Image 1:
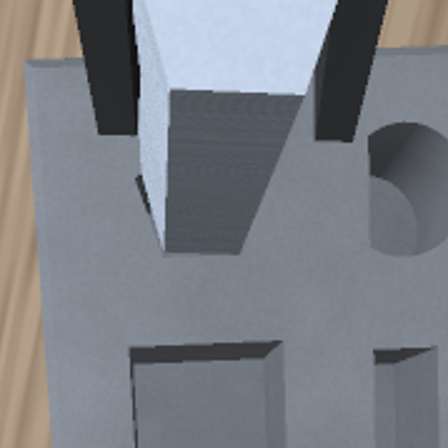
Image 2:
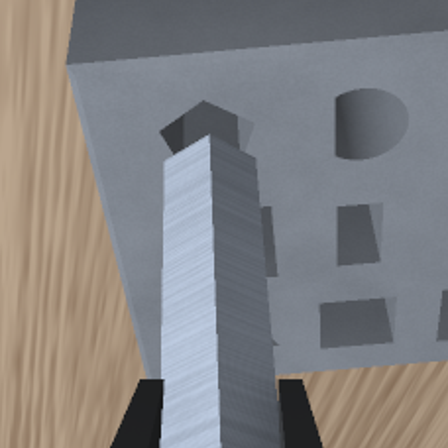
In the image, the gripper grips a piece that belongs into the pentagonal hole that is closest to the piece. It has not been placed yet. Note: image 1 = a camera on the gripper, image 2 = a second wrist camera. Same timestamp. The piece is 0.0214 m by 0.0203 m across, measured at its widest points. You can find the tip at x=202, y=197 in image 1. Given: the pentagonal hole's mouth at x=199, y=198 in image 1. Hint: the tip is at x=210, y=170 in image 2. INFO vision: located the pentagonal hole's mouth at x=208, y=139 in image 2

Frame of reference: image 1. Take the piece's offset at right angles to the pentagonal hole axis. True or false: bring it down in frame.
False
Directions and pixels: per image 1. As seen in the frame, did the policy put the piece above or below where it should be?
Below
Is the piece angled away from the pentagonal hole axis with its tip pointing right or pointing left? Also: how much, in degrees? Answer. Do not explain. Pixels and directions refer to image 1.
0 degrees
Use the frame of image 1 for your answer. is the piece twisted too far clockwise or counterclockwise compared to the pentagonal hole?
clockwise
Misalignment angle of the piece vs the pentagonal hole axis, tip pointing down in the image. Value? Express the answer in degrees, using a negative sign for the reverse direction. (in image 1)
0
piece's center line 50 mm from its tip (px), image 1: x=217, y=115
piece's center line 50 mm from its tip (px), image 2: x=216, y=344
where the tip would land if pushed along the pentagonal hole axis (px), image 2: x=209, y=144
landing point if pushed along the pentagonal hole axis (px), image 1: x=200, y=208
